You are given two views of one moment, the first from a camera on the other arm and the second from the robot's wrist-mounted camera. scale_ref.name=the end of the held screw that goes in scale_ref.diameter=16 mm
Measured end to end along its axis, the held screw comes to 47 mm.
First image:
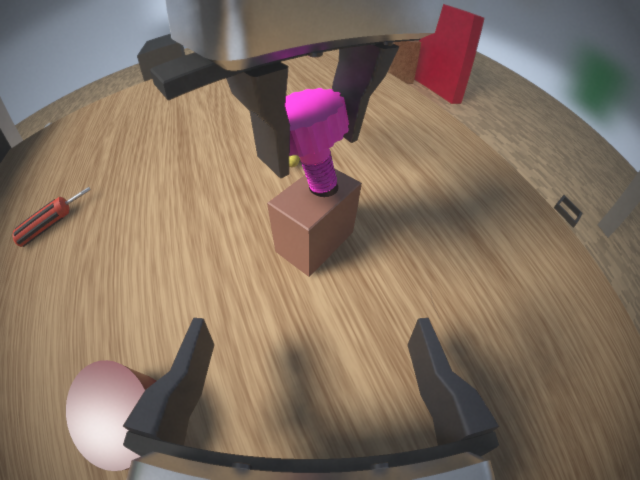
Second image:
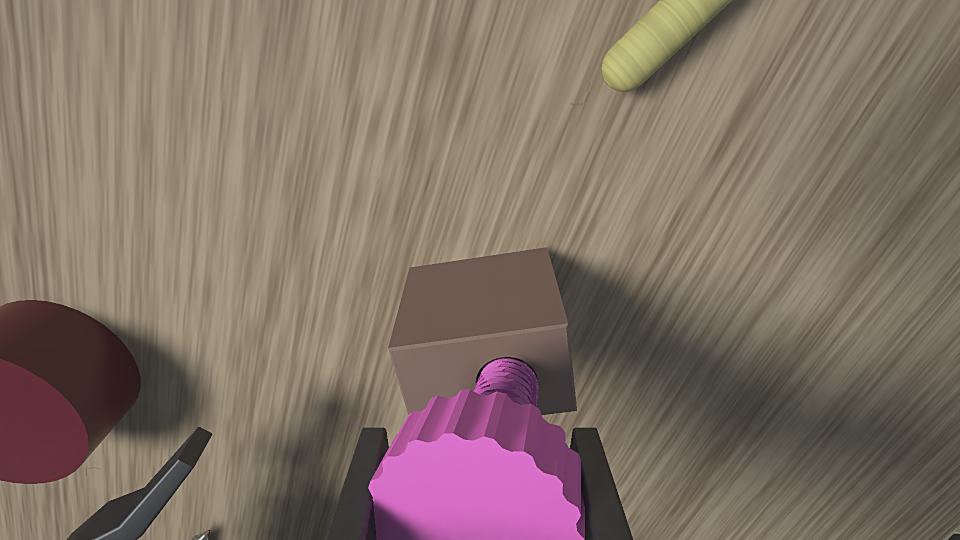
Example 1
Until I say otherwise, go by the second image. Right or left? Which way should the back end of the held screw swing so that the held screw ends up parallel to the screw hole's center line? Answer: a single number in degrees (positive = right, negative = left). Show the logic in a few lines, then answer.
Tip at [508, 384]
30 mm back along its center line: [488, 461]
If it were straight, that would be at [515, 479]
The difference has a component of 25.7 px left
At about 4.88 px/mm, that's 25.7 / 4.88 = 5.3 mm
Its back end leans asin(5.3 / 30) = 10° that way, so its tip points right
So: +10
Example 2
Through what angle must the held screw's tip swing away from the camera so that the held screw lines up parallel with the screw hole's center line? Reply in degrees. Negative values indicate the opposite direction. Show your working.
Tip at [508, 384]
30 mm back along its center line: [488, 461]
If it were straight, that would be at [515, 479]
The difference has a component of 16.6 px toward the camera
At about 3.46 px/mm, that's 16.6 / 3.46 = 4.8 mm
Its back end leans asin(4.8 / 30) = 9° that way, so its tip points away from the camera
So: -9
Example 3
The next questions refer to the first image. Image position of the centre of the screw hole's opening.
[323, 186]
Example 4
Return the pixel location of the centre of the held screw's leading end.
[323, 183]
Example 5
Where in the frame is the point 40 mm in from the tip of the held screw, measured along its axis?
[304, 120]
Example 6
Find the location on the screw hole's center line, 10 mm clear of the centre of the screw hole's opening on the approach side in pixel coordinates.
[324, 172]
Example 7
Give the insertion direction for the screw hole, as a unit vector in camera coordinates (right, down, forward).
[0.00, 0.60, 0.80]
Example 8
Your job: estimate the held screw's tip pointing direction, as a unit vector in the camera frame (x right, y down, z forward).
[0.24, 0.58, 0.78]
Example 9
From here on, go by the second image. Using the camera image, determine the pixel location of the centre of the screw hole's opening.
[506, 382]
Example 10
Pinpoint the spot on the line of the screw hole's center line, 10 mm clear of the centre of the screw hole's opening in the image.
[508, 408]
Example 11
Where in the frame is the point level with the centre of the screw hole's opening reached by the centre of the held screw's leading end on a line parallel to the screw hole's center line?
[508, 379]
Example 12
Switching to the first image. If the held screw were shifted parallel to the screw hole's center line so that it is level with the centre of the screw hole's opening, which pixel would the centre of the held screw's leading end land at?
[323, 185]
